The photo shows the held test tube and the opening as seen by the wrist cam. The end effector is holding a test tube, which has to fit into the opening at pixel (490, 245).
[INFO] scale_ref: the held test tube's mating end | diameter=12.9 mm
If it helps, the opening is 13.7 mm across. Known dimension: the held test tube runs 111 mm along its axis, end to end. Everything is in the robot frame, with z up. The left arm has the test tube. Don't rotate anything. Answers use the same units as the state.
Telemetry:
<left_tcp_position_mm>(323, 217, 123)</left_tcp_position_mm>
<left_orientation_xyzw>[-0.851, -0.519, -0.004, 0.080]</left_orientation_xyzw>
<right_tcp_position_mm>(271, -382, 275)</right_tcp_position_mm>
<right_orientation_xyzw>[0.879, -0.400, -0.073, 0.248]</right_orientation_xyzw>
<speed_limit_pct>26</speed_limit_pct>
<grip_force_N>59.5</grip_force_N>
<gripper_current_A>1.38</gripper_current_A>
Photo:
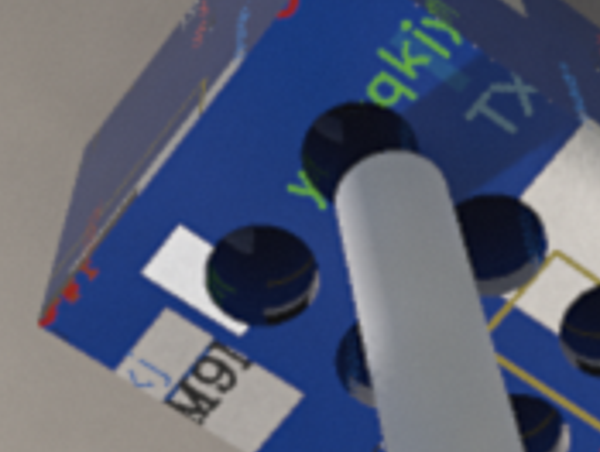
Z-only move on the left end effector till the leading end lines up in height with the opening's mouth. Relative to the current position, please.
(0, 0, -1)

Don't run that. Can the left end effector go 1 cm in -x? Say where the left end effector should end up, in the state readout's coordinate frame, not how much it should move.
(313, 217, 123)
